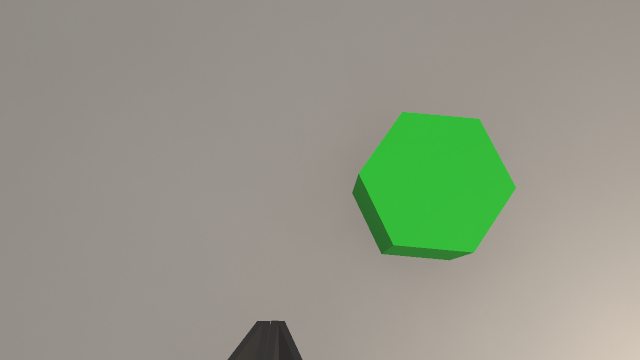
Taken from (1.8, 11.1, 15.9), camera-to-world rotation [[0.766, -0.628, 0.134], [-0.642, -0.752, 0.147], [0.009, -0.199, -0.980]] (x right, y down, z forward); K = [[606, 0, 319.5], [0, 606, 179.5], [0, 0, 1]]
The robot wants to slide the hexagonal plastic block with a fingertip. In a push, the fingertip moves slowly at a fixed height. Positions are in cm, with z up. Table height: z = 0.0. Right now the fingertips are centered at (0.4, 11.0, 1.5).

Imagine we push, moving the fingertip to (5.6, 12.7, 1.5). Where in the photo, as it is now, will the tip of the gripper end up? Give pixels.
(393, 151)

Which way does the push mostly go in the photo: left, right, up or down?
up

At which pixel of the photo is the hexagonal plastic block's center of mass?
(427, 190)

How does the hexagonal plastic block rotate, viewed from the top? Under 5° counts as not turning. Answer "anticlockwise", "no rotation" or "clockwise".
clockwise
